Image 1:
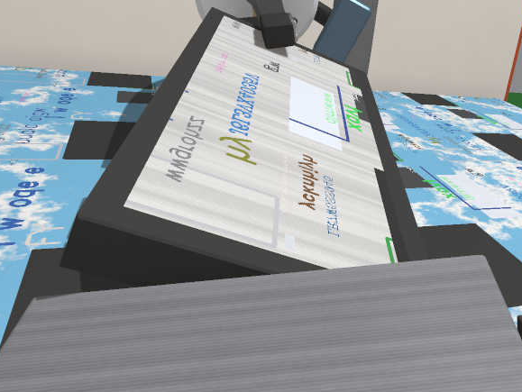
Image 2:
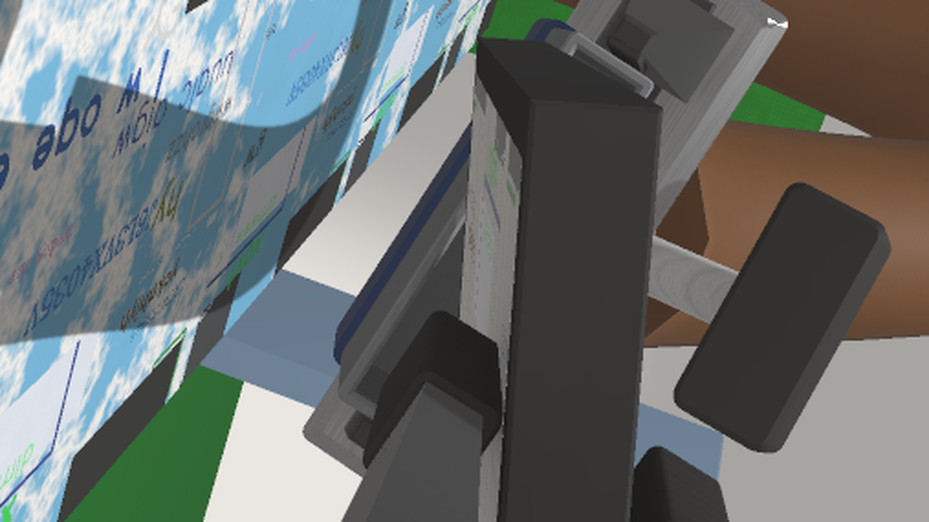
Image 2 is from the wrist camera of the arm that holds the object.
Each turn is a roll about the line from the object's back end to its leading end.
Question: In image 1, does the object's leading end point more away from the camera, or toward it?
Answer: Toward
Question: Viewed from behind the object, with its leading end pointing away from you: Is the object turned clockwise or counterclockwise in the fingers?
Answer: Counterclockwise
